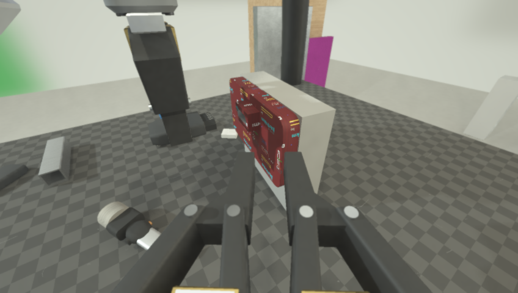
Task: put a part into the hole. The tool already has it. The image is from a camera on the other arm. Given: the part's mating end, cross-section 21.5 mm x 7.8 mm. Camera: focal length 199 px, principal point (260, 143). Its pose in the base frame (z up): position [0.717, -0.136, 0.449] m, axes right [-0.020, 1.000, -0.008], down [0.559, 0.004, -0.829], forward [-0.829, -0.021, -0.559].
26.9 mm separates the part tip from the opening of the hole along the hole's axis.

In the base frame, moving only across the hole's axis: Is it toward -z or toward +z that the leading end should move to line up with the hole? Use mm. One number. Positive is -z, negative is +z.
+3.4
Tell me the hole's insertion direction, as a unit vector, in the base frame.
[-0.44, 0.90, 0.00]
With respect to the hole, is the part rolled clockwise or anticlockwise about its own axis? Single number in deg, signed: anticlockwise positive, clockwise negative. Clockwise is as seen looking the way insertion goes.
0
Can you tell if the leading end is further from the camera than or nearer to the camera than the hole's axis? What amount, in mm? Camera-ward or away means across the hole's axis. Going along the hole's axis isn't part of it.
Can't tell exactly from this view: somewhere between 8.0 mm nearer and 6.0 mm further. I'd look again from closer, or from another side.
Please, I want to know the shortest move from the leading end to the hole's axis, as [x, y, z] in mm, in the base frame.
[-1.1, -0.6, -3.4]
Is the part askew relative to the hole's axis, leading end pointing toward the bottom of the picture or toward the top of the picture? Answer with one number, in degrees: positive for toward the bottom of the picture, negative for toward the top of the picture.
-2
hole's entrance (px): (241, 116)
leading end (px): (212, 119)
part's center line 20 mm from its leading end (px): (189, 125)
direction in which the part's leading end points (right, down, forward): [0.89, -0.28, 0.36]
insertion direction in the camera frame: [0.91, -0.24, 0.35]
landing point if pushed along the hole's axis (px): (241, 113)
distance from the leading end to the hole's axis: 3.6 mm
